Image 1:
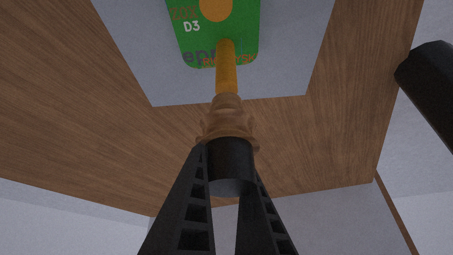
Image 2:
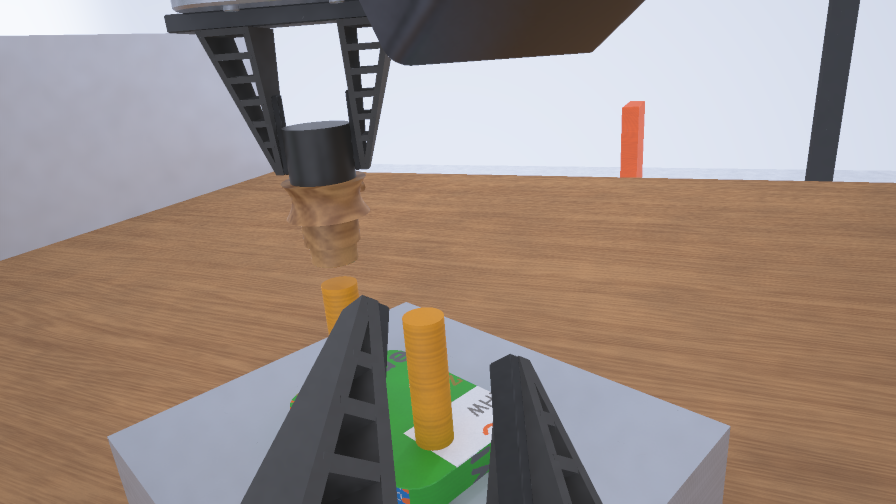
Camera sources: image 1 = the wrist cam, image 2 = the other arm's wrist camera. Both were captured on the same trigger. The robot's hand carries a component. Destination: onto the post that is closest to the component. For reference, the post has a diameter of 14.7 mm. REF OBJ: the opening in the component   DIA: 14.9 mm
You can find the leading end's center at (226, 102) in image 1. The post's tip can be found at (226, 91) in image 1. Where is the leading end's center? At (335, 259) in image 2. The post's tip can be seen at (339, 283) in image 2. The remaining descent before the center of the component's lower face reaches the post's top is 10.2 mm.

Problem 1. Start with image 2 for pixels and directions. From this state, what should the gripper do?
It's lined up and straight, so guide it straight on.
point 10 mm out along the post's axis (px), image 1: (226, 102)
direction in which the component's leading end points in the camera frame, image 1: [-0.02, -0.80, 0.59]
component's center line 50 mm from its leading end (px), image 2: (317, 134)
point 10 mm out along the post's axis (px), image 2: (335, 260)
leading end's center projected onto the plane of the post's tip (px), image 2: (339, 283)
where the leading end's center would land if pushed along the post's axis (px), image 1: (226, 91)
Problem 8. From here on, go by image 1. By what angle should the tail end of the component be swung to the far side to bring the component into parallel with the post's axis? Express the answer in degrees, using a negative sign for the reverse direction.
0.1
